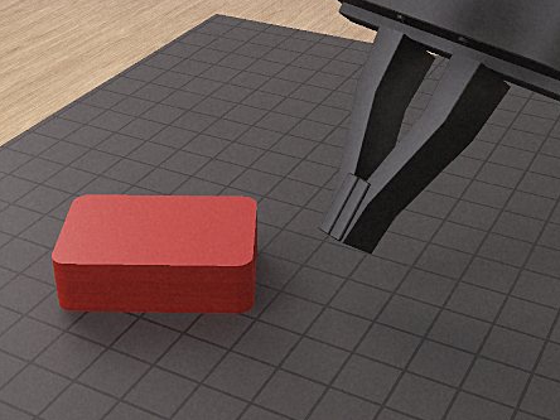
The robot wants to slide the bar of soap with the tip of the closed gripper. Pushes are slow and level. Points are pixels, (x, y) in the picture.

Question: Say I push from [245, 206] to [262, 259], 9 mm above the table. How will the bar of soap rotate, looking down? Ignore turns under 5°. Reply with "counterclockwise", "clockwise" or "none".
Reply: clockwise
